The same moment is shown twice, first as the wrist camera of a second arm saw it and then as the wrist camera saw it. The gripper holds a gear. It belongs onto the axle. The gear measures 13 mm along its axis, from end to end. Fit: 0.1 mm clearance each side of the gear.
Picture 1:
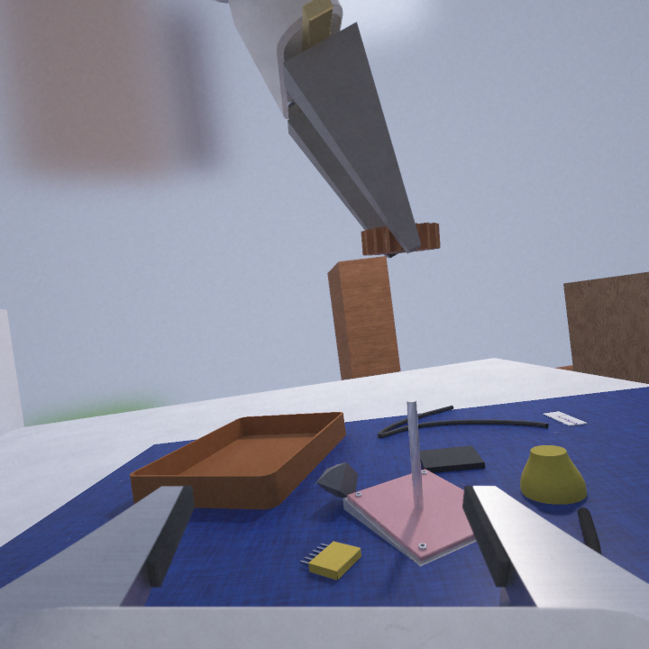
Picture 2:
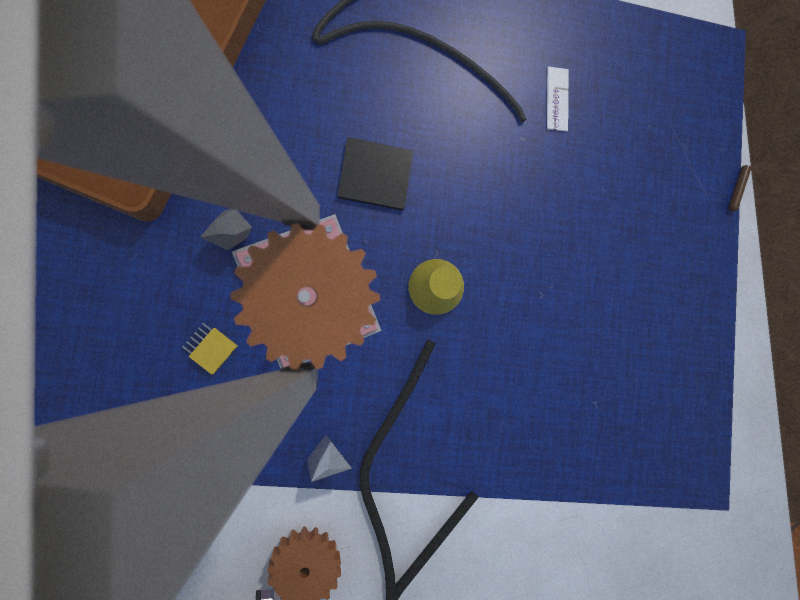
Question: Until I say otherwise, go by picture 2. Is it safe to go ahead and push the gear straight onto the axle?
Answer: Yes. It's lined up and straight, so push it straight on.
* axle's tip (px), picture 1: (411, 400)
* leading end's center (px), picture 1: (400, 251)
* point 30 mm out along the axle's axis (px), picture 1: (407, 349)
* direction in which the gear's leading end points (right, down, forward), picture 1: [0.09, 0.99, 0.12]
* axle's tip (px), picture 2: (304, 296)
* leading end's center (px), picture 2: (306, 296)
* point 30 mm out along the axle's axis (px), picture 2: (304, 296)
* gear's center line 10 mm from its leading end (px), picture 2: (307, 296)
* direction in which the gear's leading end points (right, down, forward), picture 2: [-0.20, -0.02, 0.98]
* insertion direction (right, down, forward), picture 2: [-0.20, -0.01, 0.98]
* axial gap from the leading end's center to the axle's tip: 84.5 mm
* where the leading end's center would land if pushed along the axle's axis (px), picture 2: (304, 296)
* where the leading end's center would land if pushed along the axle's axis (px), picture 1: (411, 400)
